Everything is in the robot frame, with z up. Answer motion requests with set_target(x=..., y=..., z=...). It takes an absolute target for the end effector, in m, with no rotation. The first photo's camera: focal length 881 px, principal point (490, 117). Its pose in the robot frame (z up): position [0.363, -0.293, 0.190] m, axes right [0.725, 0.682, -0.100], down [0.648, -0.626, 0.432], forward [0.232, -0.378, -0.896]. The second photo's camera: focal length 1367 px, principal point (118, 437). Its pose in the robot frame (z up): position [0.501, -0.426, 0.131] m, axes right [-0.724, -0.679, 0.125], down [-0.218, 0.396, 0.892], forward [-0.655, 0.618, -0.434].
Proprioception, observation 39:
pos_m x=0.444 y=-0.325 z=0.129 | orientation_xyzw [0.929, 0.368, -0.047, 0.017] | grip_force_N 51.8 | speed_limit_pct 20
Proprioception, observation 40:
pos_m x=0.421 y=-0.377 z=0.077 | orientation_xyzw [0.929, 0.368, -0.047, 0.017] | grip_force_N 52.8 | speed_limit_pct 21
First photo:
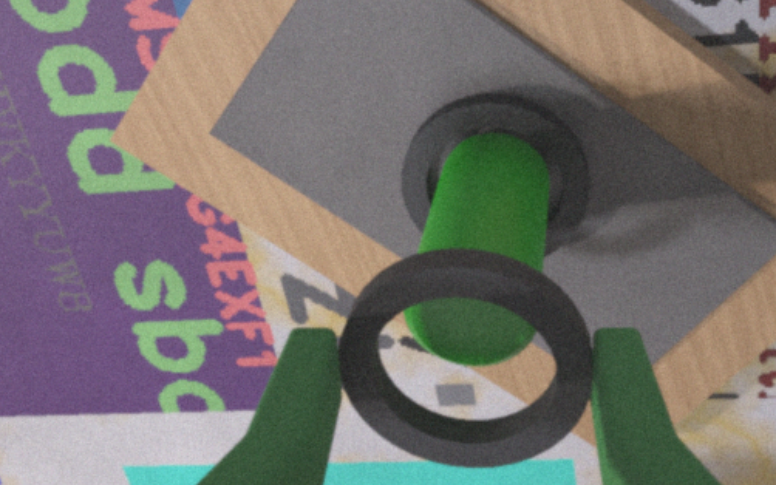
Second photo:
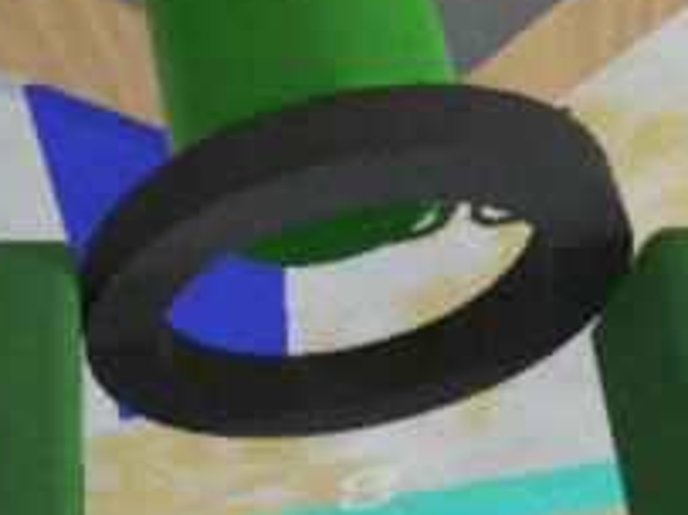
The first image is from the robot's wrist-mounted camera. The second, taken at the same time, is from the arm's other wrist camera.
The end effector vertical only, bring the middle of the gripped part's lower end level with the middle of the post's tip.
set_target(x=0.421, y=-0.377, z=0.070)
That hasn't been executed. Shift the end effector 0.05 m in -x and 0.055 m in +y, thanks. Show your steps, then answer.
Now at x=0.421 y=-0.377 z=0.077
Move by x=-0.050 y=0.055 z=0.000
x: 0.421 - 0.050 = 0.371
y: -0.377 + 0.055 = -0.322
z: 0.077 + 0.000 = 0.077
Answer: set_target(x=0.371, y=-0.322, z=0.077)
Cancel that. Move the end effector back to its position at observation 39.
set_target(x=0.444, y=-0.325, z=0.129)
